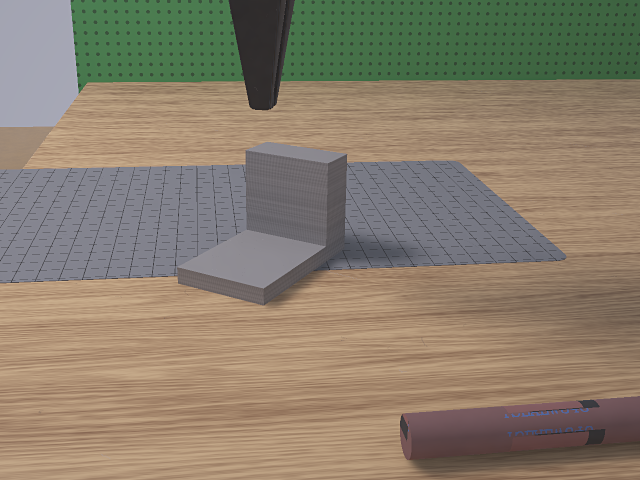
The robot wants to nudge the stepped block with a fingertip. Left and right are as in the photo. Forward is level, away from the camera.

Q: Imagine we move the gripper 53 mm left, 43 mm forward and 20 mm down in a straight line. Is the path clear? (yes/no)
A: yes
